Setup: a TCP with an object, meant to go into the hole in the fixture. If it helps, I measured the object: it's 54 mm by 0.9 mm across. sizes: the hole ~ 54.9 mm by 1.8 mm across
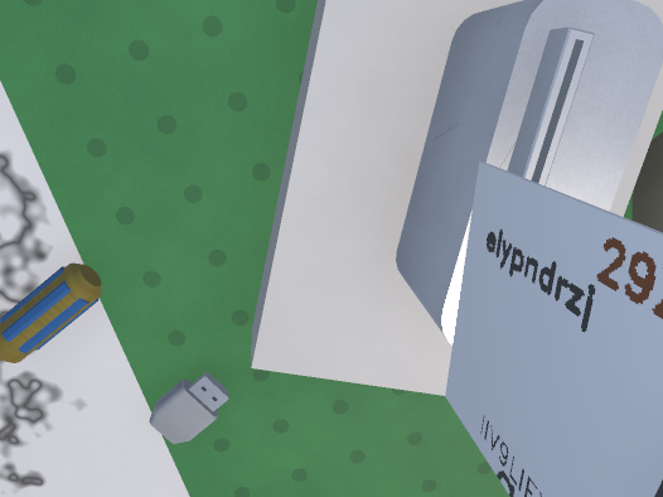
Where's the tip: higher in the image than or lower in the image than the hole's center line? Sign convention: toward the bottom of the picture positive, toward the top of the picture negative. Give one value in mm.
23.7
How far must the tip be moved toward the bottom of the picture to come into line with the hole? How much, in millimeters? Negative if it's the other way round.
-23.7
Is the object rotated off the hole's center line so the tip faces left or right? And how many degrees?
left, 3 degrees
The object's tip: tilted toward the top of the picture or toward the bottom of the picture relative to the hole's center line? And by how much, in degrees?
up, 1 degree
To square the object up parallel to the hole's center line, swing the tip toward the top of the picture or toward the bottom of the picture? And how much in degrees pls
down, 1 degree
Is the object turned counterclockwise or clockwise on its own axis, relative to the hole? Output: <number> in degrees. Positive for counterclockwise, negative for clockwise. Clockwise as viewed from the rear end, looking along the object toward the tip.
9
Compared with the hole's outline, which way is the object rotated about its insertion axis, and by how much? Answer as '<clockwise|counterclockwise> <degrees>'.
counterclockwise 9
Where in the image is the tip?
x=462, y=286
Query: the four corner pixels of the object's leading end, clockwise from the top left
x=477, y=168, x=482, y=168, x=449, y=390, x=445, y=390
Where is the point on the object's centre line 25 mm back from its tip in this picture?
x=522, y=343
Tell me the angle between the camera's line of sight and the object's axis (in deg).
33 degrees
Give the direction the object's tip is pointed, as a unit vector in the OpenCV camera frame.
[-0.13, -0.29, 0.95]
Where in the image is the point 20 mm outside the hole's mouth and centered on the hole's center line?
x=592, y=187
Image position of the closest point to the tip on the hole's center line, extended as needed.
x=558, y=175
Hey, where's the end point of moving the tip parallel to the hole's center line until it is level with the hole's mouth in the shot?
x=450, y=273
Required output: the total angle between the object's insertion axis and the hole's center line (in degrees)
3 degrees
